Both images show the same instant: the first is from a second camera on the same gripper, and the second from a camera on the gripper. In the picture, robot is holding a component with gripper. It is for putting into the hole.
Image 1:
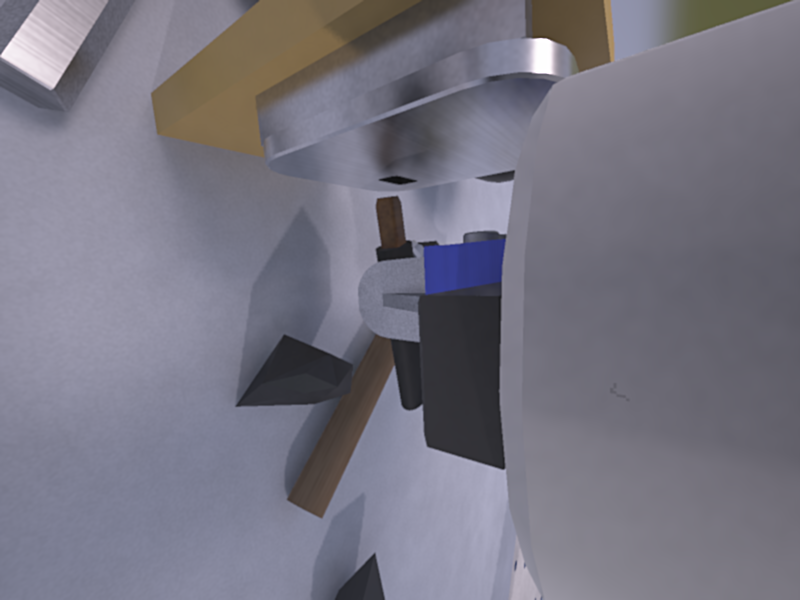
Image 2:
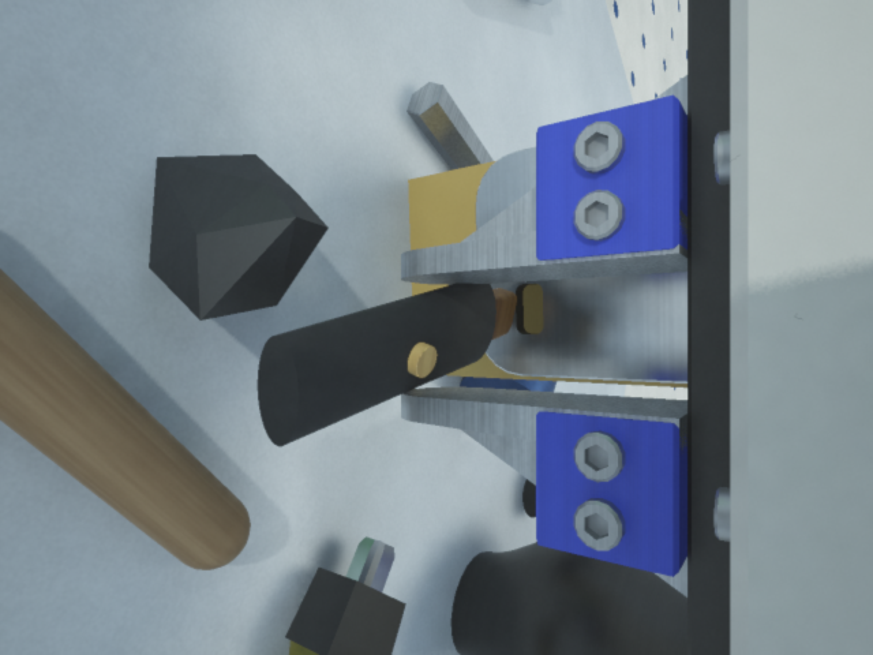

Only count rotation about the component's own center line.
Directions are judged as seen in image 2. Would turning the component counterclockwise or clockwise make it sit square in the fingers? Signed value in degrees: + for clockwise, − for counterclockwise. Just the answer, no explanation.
-20
